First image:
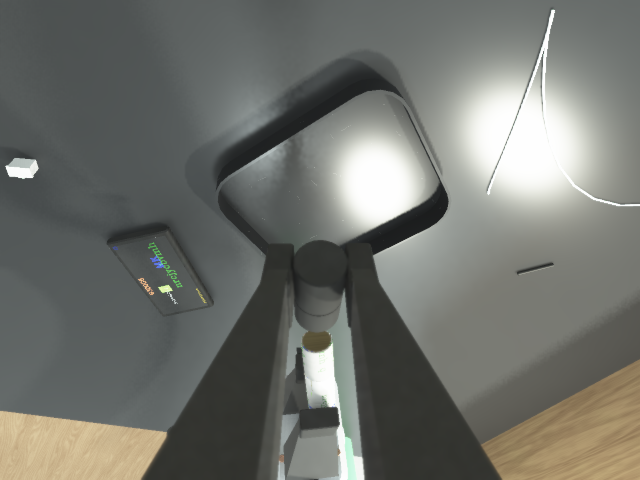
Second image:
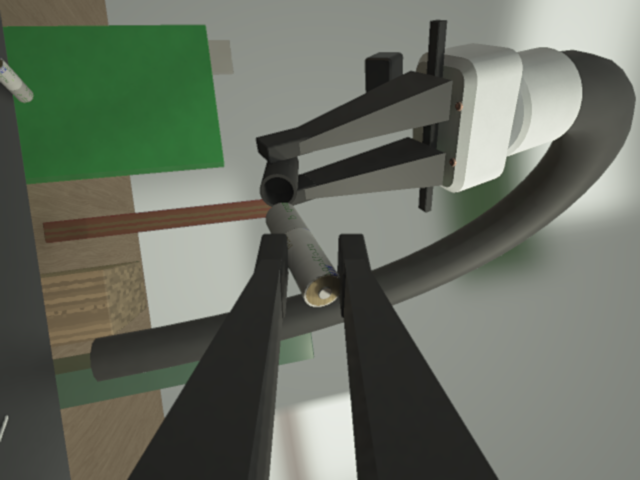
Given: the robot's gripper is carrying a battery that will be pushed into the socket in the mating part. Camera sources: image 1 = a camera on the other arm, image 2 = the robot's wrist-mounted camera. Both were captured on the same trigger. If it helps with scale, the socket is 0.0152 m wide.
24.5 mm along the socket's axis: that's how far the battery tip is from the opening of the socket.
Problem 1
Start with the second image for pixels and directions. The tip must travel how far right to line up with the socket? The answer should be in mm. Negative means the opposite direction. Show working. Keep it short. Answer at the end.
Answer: Tip at (281, 217), socket at (278, 191)
Gap along the axis ≈ 24.5 mm
Pushed straight in, it lands at (284, 192)
Its miss has a component of 6.5 px right
Scale that way ≈ 2.08 px/mm
Offset = 6.5 / 2.08 = 3.1 mm
So: -3.1
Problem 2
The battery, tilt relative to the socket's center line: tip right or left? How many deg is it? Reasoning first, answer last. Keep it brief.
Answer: Tip at (281, 217)
50 mm back along its center line: (324, 291)
If it were straight, that would be at (270, 291)
The difference has a component of 53.4 px right
At about 3.03 px/mm, that's 53.4 / 3.03 = 17.6 mm
Its rear end leans asin(17.6 / 50) = 21° that way, so its tip points left
So: left, 21 degrees
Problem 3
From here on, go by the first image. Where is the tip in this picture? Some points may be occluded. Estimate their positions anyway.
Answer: (316, 340)
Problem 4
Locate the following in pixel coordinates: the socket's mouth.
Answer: (316, 311)
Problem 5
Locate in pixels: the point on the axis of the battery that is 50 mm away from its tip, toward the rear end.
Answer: (321, 403)
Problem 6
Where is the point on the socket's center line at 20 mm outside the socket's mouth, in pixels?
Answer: (315, 329)
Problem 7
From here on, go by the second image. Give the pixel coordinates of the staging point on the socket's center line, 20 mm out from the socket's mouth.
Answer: (274, 211)
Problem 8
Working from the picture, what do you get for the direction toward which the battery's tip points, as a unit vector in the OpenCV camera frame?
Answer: [-0.37, -0.54, 0.76]
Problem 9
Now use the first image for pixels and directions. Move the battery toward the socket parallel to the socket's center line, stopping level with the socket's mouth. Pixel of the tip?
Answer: (318, 317)
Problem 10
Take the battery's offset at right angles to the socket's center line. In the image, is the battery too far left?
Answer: No
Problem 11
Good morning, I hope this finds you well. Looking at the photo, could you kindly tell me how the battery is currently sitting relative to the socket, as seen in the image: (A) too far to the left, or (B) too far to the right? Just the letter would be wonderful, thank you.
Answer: B
